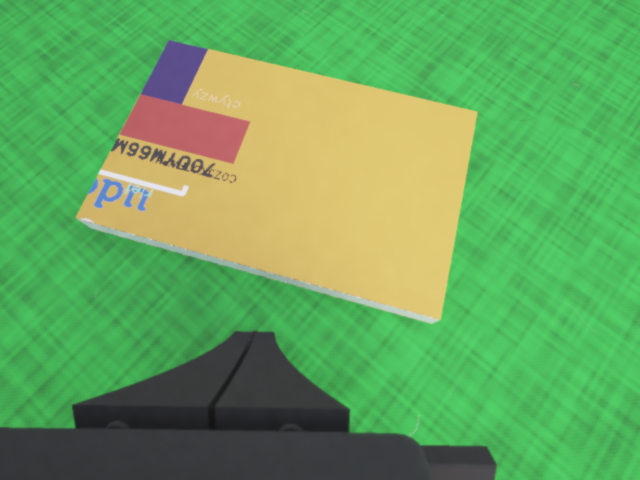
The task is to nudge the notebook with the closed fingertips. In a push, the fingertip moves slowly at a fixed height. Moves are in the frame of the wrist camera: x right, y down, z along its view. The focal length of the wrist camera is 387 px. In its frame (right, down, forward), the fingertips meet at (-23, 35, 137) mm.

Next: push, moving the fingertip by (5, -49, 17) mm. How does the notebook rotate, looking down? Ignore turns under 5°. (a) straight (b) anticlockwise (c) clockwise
a
